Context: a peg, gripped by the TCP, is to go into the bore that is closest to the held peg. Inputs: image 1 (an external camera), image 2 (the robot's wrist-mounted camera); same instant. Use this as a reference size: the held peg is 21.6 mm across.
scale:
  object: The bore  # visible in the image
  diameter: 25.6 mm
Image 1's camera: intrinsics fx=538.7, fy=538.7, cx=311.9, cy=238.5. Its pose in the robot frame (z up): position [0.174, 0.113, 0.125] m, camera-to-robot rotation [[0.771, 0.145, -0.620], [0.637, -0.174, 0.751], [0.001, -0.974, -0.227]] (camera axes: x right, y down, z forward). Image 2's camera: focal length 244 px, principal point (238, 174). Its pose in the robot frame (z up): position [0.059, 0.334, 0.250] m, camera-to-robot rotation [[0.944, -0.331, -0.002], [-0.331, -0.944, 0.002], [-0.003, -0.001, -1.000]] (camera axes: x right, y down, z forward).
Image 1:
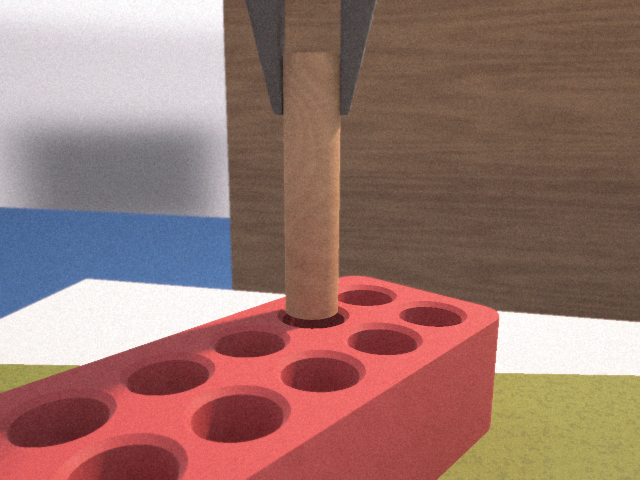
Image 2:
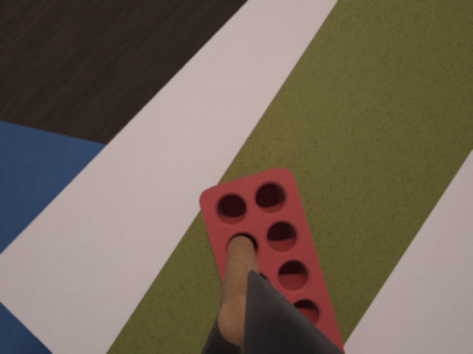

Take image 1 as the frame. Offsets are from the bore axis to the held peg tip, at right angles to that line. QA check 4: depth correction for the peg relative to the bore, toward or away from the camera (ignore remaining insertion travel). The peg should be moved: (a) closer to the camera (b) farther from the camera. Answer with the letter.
a
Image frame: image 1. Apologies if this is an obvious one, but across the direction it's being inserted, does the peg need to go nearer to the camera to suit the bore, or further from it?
nearer
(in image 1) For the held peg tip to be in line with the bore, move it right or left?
Right
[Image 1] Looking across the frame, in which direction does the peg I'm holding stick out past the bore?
To the left.
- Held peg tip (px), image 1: (311, 309)
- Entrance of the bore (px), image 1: (313, 314)
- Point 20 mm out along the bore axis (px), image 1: (313, 267)
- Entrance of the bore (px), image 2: (243, 249)
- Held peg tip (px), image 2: (240, 249)
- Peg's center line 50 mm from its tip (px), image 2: (241, 273)
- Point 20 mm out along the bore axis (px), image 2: (243, 257)
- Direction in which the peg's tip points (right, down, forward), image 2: [0.00, 0.00, 1.00]
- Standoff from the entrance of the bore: 1 mm
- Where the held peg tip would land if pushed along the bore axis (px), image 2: (240, 248)
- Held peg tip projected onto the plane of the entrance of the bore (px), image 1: (311, 313)
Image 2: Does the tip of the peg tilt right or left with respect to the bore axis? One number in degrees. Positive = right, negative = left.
0
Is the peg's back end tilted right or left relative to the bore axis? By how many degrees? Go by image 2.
0 degrees
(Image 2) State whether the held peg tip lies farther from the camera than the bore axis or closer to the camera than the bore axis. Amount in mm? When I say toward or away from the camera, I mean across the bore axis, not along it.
0 mm
